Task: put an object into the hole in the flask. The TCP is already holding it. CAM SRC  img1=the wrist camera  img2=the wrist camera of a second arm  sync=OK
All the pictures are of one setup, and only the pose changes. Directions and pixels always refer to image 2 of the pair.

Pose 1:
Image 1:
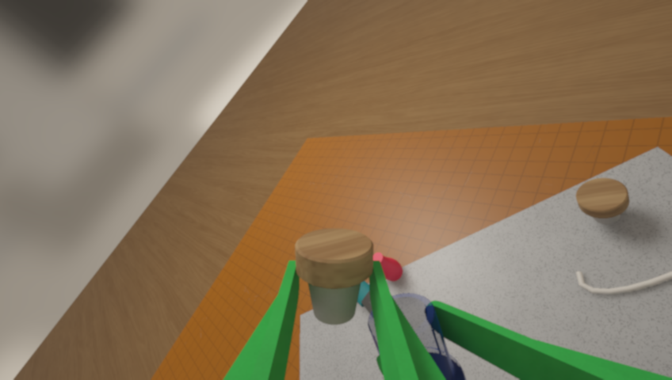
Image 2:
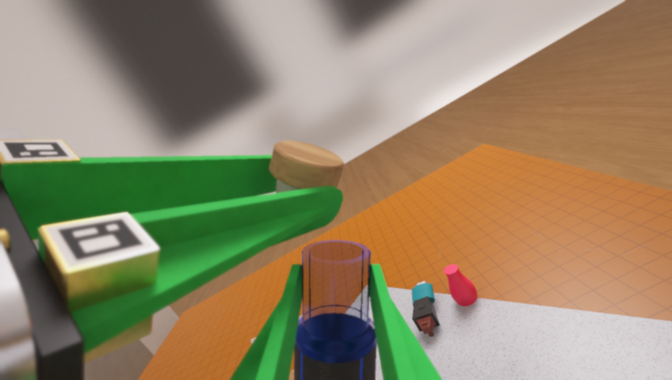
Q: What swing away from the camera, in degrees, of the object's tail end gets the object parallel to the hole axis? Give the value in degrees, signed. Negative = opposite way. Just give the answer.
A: 14
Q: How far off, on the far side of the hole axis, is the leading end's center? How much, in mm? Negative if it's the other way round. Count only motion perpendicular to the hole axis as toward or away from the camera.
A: 18.9
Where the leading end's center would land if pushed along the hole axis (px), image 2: [293, 238]
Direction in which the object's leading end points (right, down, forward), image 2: [-0.28, 0.89, 0.35]

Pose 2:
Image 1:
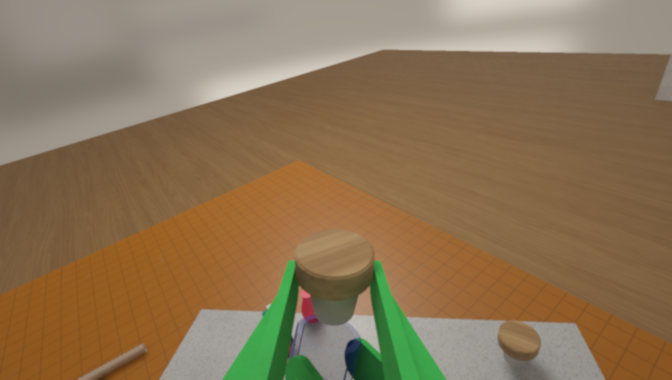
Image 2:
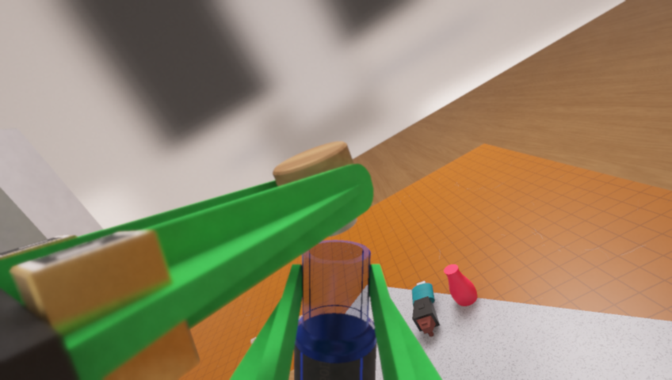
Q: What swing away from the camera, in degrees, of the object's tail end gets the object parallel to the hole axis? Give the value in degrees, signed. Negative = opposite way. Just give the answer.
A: 9
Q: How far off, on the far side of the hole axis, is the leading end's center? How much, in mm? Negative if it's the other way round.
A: 0.3
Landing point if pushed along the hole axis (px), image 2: [336, 250]
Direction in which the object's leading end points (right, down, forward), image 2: [0.35, 0.89, 0.29]

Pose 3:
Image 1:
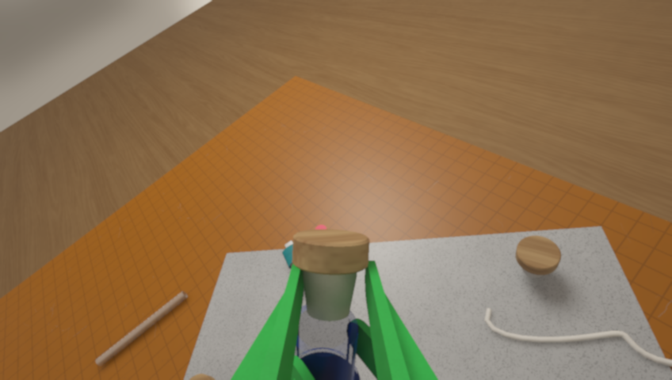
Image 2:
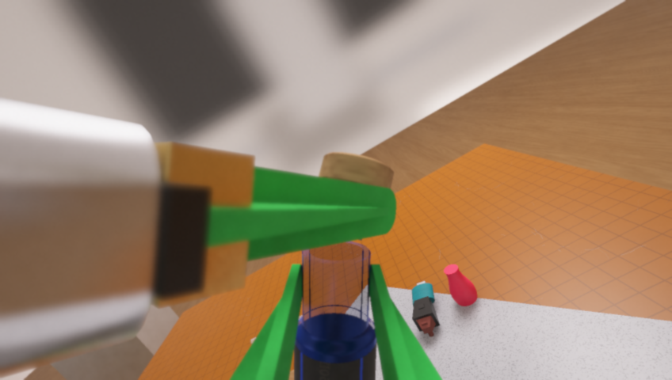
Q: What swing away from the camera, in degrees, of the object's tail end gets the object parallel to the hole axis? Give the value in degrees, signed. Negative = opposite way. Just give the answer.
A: -18
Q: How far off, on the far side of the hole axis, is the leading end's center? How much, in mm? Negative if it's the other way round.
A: 0.1
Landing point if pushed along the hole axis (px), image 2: [341, 250]
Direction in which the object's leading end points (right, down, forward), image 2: [-0.24, 0.96, -0.14]

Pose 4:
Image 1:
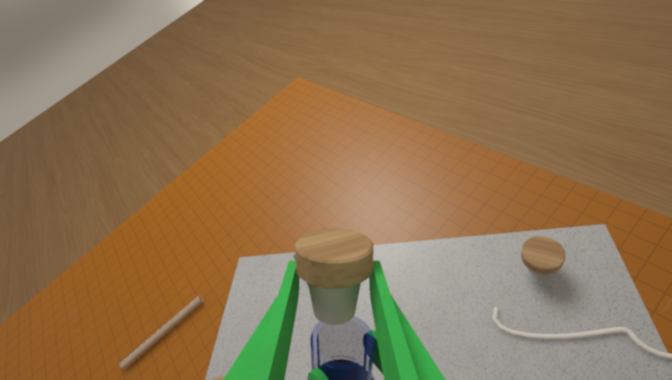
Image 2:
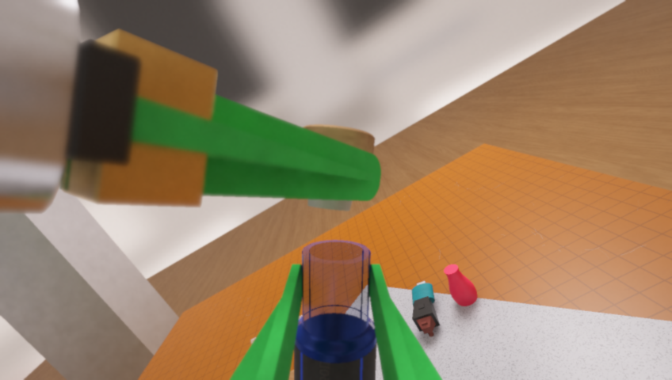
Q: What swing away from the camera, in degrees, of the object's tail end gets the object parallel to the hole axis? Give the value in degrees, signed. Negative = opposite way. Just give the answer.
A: -9
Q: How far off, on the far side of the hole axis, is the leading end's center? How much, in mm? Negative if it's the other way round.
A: 1.7
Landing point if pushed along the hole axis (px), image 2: [328, 249]
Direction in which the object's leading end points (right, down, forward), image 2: [-0.12, 0.99, 0.00]

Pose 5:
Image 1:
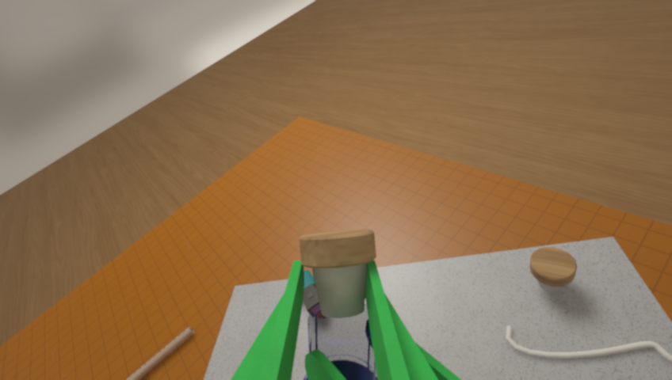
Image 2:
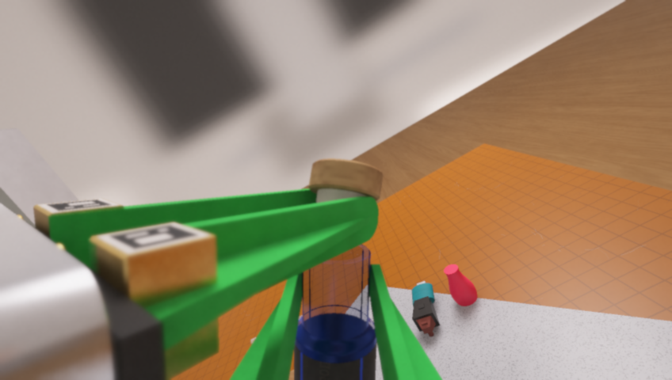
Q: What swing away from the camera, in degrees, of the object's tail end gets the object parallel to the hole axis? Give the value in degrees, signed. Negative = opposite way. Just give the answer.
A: -19
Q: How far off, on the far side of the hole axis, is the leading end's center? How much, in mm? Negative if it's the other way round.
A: 0.0
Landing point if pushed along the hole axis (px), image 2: [336, 250]
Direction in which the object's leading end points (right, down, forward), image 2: [-0.16, 0.97, -0.18]
